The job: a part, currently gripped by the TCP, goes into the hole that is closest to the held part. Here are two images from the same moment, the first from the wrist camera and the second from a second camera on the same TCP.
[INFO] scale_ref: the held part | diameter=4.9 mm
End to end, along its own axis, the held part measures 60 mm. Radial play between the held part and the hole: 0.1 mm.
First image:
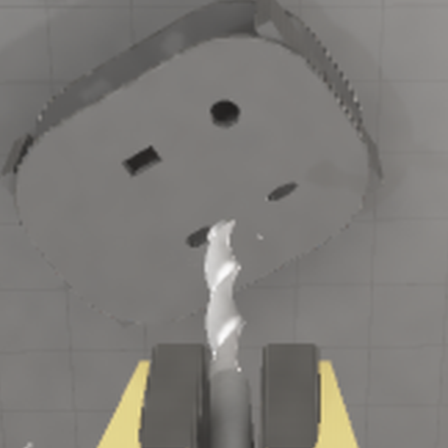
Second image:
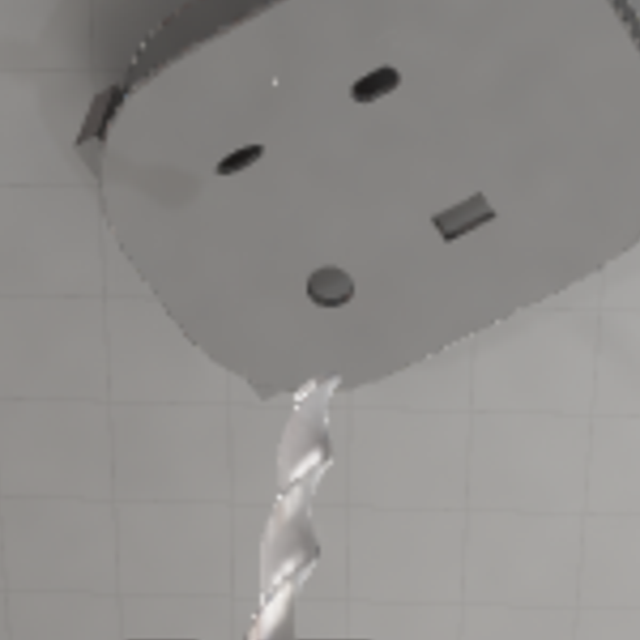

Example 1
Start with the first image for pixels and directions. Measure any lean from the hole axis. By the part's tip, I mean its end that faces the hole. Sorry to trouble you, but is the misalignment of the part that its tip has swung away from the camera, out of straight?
Yes
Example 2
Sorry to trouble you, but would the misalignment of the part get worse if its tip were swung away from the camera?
Yes
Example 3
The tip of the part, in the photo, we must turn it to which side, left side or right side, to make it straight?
right
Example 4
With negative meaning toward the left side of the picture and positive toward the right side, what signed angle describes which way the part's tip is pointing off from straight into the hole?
-3°
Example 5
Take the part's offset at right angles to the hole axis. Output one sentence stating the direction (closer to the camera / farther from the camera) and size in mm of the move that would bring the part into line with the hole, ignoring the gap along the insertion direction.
Move it 4.9 mm closer to the camera.
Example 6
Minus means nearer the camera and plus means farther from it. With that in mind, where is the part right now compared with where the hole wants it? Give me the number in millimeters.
+4.9 mm
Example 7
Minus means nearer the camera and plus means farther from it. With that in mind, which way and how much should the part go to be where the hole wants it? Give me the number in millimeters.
-4.9 mm
